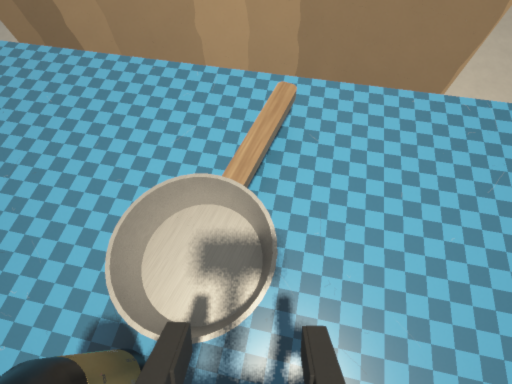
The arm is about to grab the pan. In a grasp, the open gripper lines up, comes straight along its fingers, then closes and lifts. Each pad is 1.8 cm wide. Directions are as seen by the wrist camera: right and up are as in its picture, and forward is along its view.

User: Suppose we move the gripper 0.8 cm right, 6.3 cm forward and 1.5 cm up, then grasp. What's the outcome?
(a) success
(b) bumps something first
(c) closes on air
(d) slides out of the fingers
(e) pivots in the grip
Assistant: d

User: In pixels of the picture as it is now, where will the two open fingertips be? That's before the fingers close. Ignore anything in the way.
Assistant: (222, 270) and (297, 272)
